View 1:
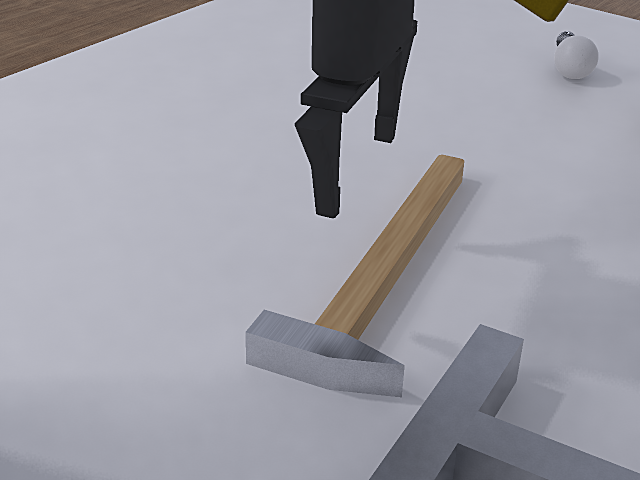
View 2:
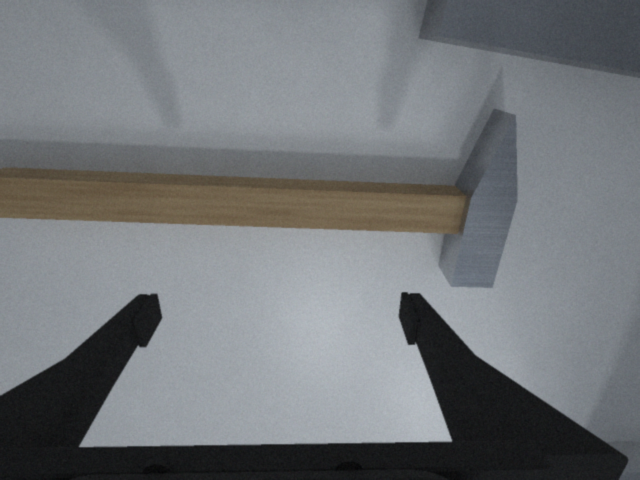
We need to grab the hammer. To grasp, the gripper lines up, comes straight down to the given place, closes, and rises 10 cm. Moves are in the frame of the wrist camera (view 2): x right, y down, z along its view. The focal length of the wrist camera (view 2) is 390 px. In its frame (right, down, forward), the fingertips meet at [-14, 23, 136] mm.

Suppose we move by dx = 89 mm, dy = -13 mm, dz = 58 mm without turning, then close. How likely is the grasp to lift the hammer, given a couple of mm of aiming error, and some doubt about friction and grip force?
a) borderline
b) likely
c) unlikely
b

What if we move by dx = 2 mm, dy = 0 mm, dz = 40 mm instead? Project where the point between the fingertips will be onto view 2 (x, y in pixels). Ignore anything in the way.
[294, 289]

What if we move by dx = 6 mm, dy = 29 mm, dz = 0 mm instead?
[296, 387]
